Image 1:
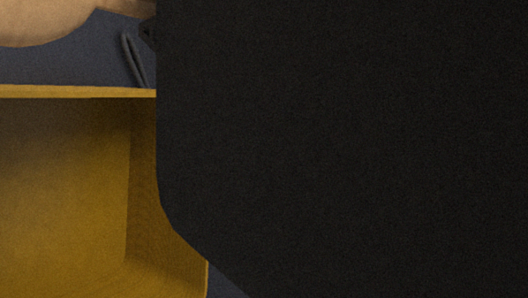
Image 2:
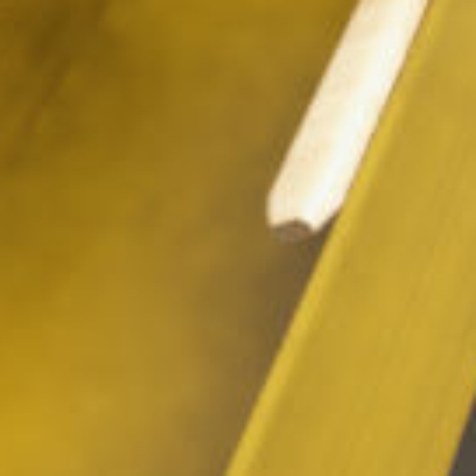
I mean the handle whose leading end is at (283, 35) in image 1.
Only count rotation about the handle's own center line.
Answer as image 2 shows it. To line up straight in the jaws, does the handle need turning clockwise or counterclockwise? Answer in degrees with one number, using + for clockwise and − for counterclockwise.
25

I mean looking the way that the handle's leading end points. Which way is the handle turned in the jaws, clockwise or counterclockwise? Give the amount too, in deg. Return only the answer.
Clockwise, 25 deg

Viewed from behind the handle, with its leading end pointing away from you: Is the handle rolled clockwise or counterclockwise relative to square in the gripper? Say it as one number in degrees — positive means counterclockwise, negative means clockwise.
-25

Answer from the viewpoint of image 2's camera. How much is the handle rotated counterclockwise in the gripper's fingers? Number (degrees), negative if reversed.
25
